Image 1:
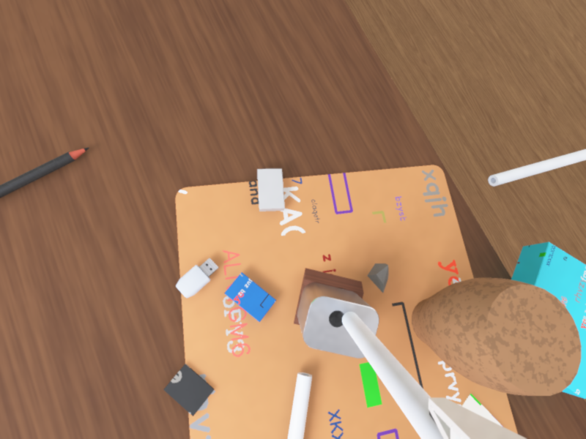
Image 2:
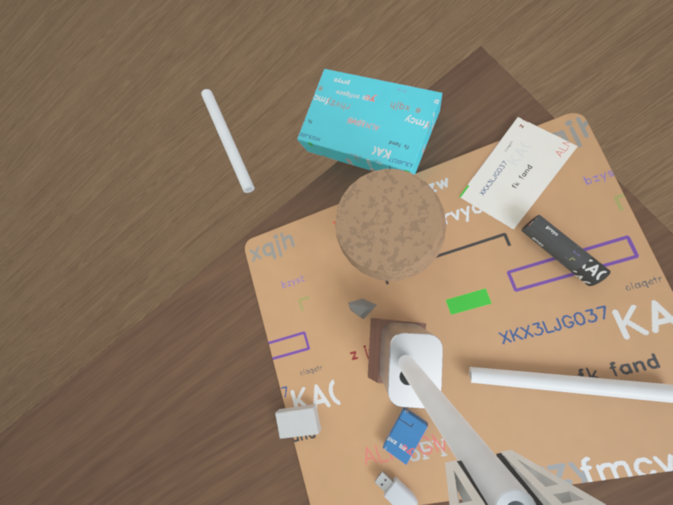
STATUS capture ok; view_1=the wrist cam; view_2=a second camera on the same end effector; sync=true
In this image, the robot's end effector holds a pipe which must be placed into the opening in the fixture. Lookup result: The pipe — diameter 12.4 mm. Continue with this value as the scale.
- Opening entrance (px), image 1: (337, 318)
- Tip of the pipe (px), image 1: (350, 319)
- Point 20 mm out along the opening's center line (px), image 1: (343, 328)
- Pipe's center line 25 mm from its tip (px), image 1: (360, 332)
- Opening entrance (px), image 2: (407, 376)
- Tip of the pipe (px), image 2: (406, 363)
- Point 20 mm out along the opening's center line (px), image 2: (414, 387)
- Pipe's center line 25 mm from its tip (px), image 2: (414, 374)
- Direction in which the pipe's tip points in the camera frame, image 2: [0.01, 0.07, 1.00]
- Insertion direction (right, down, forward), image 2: [0.01, 0.07, 1.00]
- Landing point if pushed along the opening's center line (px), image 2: (406, 363)
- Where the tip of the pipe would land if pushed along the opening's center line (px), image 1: (350, 319)

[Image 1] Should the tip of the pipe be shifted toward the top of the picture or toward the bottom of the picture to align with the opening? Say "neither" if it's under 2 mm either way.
neither

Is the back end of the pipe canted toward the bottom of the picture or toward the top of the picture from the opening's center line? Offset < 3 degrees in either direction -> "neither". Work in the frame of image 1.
neither

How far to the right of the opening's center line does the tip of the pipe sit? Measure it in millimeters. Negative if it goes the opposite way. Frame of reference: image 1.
9.8

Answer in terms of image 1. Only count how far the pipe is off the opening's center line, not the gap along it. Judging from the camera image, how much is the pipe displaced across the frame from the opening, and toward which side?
9.8 mm toward the right

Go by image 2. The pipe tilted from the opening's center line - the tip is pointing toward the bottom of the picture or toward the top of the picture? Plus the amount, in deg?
0 degrees
